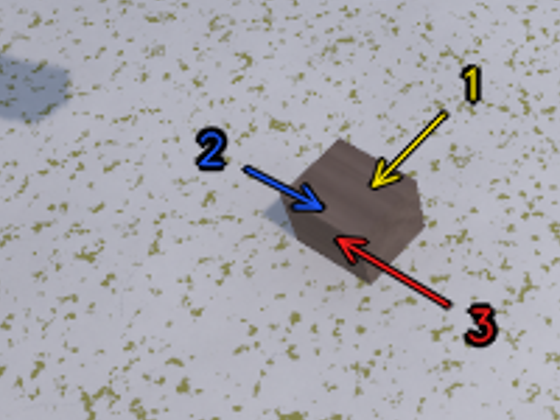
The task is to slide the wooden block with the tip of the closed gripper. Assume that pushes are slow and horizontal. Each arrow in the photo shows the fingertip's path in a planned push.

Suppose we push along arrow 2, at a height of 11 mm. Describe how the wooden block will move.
It slides, and turns counterclockwise by about 25° (seen from above).
